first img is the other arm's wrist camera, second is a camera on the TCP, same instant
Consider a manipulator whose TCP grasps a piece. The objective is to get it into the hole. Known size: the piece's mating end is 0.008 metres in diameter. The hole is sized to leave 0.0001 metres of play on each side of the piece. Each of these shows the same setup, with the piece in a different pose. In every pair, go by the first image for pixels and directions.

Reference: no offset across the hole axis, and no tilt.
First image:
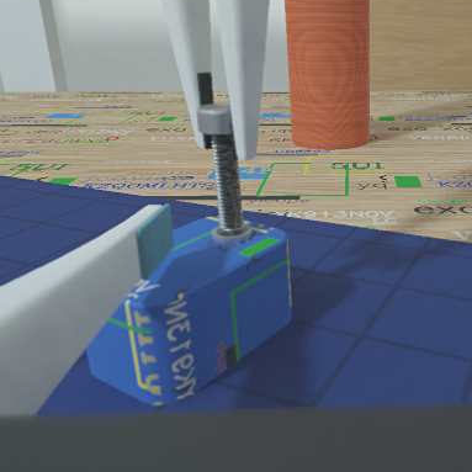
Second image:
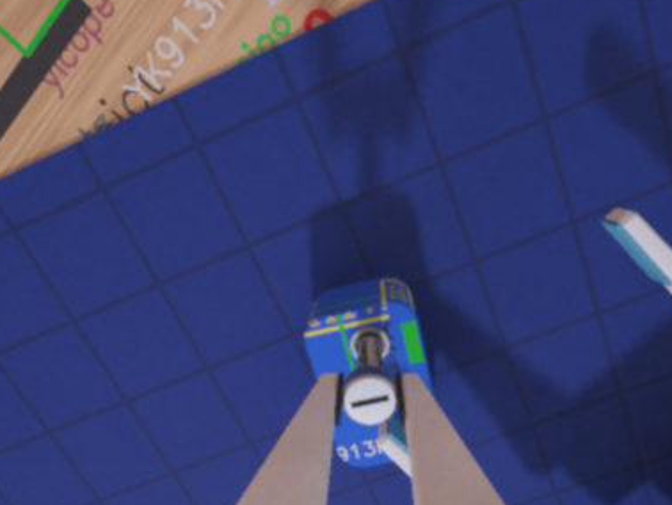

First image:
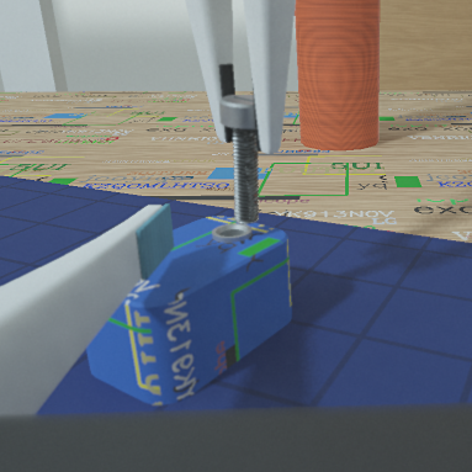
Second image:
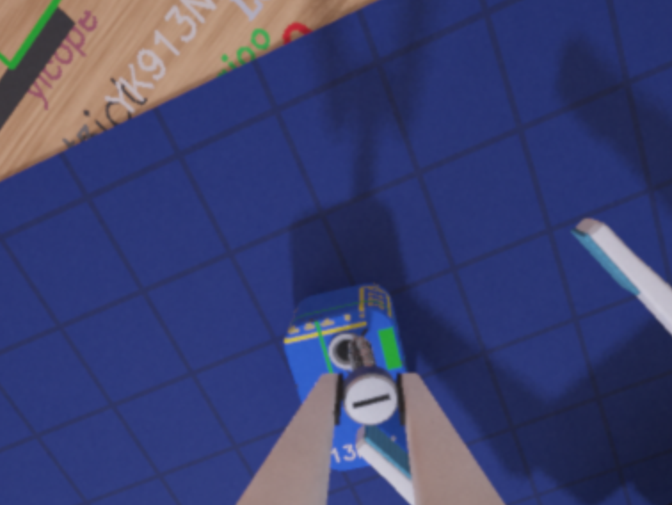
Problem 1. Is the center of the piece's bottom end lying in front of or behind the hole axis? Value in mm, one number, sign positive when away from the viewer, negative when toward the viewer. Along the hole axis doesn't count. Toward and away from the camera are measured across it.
-1.8
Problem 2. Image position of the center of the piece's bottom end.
(246, 219)
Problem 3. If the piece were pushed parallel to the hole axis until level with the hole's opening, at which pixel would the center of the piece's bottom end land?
(247, 231)
